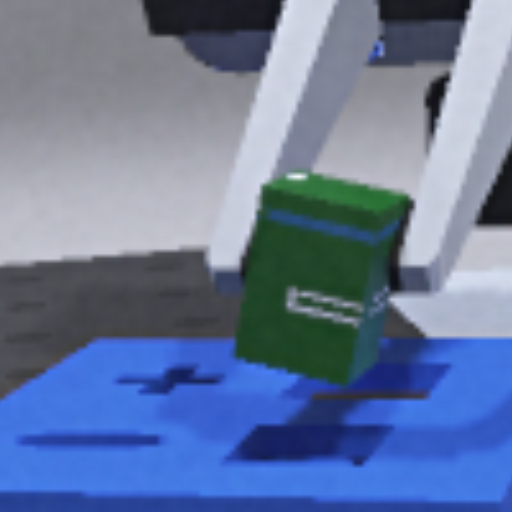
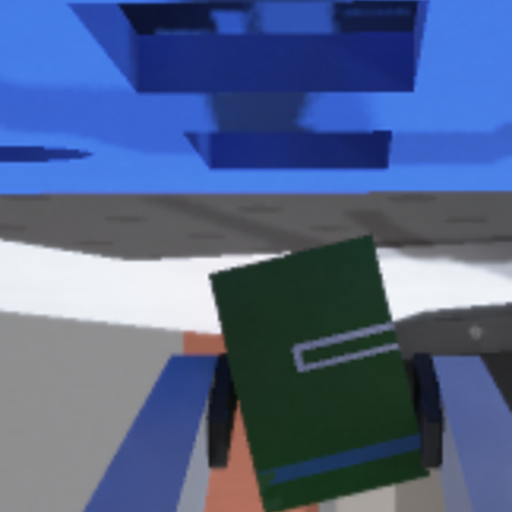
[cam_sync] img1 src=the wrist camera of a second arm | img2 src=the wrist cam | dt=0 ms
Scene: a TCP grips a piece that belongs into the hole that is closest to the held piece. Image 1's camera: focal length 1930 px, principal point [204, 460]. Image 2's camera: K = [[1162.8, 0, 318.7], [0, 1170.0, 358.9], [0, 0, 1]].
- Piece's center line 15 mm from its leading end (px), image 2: [320, 383]
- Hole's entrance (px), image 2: [293, 152]
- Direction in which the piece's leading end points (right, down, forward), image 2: [-0.23, -0.97, 0.03]
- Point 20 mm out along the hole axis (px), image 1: [302, 323]
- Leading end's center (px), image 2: [292, 263]
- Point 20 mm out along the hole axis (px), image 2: [293, 315]
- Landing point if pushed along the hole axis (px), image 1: [310, 441]
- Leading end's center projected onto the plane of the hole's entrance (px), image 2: [292, 150]
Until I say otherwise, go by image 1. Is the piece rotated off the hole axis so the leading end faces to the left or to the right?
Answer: Left
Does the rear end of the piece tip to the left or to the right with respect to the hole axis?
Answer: Right
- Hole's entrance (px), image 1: [309, 443]
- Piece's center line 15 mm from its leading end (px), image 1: [322, 270]
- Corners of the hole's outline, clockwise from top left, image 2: [182, 132], [392, 131], [387, 169], [210, 170]
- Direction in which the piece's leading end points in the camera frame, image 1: [-0.16, 0.93, 0.33]
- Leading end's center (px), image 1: [306, 360]
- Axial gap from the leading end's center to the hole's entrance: 14 mm
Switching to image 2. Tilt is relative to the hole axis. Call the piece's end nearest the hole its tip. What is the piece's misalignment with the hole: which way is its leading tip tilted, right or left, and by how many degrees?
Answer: Left, 14 degrees
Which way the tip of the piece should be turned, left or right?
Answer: It should be turned to the right.
